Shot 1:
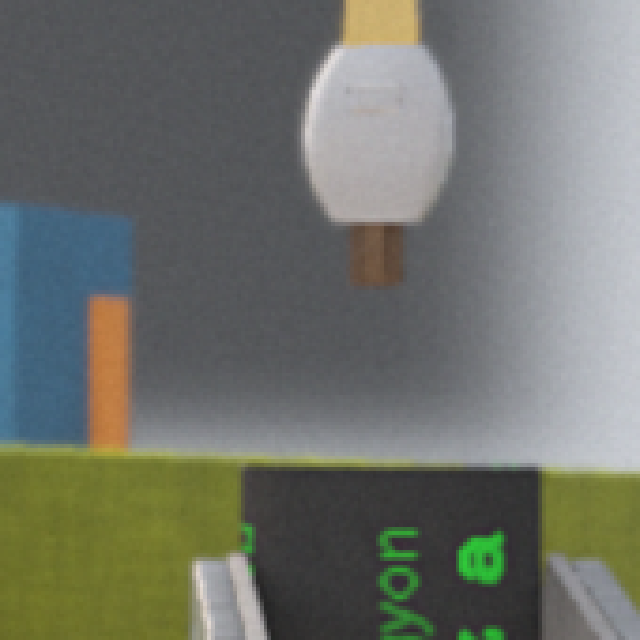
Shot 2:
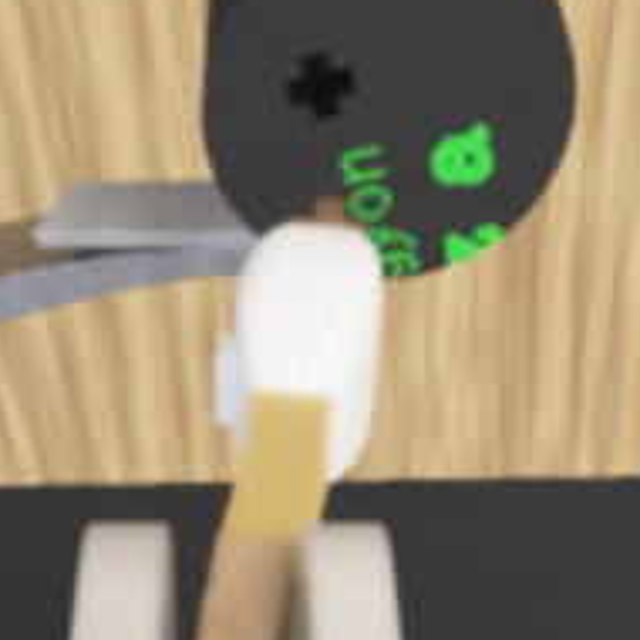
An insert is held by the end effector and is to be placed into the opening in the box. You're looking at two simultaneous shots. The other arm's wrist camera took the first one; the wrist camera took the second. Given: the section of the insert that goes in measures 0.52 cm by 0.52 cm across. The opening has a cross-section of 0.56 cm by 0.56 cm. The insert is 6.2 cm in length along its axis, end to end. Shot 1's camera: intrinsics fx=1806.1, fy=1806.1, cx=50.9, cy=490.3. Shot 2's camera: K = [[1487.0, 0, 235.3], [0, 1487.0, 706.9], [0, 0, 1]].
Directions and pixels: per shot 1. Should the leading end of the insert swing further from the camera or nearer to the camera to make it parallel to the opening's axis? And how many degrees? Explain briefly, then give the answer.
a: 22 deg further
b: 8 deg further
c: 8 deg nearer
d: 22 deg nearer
Leading end at (375, 284)
20 mm back along its center line: (380, 86)
If it were straight, that would be at (376, 90)
The difference has a component of 5.3 px nearer to the camera
At about 1.99 px/mm, that's 5.3 / 1.99 = 2.7 mm
Its tail end leans asin(2.7 / 20) = 8° that way, so its leading end points further from the camera
Answer: c

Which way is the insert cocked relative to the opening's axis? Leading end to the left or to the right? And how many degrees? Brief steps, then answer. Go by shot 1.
Leading end at (375, 284)
20 mm back along its center line: (380, 86)
If it were straight, that would be at (376, 90)
The difference has a component of 3.5 px to the right
At about 9.96 px/mm, that's 3.5 / 9.96 = 0.4 mm
Its tail end leans asin(0.4 / 20) = 1° that way, so its leading end points to the left
Answer: Left, 1 deg

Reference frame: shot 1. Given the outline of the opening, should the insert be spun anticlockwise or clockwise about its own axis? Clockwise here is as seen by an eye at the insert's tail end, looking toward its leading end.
Anticlockwise
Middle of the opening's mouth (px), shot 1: (359, 465)
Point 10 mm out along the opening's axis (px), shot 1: (359, 368)
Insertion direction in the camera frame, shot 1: [0.00, 1.00, 0.02]
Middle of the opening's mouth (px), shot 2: (320, 87)
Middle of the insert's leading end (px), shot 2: (330, 228)
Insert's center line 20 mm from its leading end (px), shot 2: (297, 399)
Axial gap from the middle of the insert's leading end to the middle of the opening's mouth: 18.6 mm
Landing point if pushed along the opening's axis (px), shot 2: (325, 105)
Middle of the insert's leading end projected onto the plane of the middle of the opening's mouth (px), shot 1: (375, 465)

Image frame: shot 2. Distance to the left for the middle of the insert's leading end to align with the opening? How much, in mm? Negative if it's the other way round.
0.3

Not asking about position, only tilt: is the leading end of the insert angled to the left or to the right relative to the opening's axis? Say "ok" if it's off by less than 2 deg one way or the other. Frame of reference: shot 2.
Right
